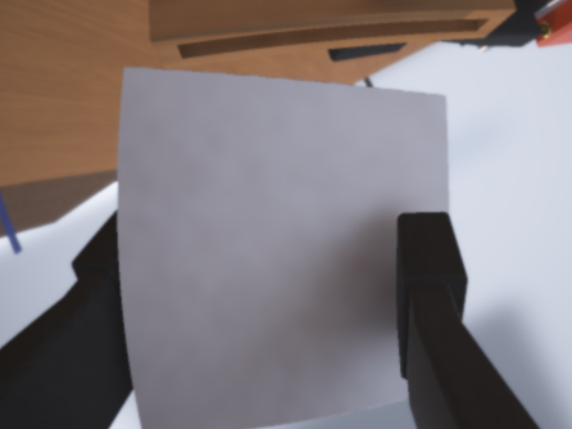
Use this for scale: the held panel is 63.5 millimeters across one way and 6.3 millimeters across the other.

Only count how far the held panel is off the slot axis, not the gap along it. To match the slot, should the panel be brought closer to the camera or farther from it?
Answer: Farther
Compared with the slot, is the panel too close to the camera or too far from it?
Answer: Too close
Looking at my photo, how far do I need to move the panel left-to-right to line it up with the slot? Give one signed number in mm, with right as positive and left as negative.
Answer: +10.4 mm
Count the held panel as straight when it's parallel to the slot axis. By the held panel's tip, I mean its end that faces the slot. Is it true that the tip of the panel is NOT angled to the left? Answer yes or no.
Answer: yes
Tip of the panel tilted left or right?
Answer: Right
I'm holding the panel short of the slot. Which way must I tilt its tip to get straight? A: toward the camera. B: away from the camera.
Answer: B
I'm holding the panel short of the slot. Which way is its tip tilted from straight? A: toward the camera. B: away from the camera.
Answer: A
